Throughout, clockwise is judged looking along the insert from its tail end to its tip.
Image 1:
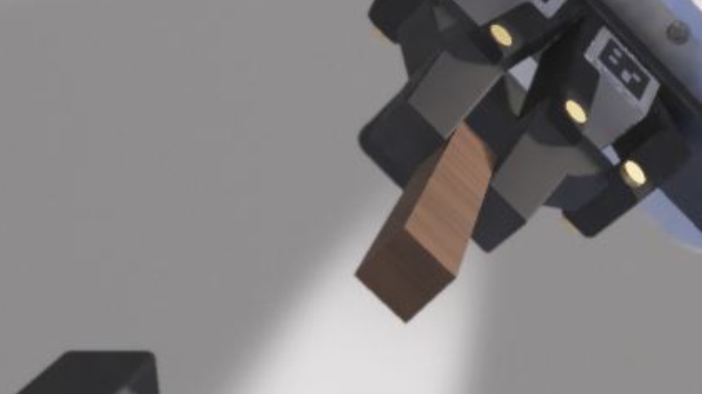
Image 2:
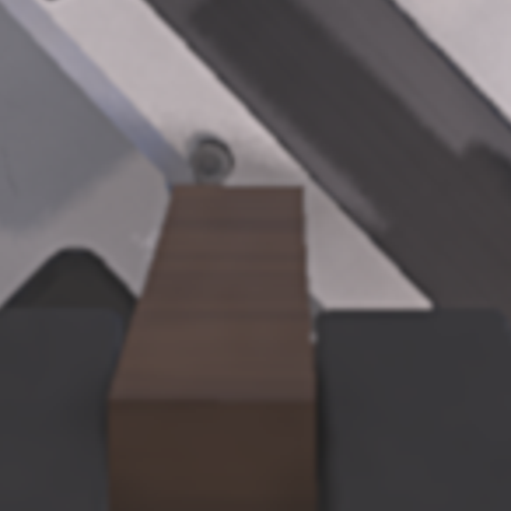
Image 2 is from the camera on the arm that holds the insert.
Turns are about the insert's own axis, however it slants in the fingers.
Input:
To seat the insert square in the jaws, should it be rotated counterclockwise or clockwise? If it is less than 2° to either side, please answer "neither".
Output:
neither

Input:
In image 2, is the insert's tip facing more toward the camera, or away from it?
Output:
Away
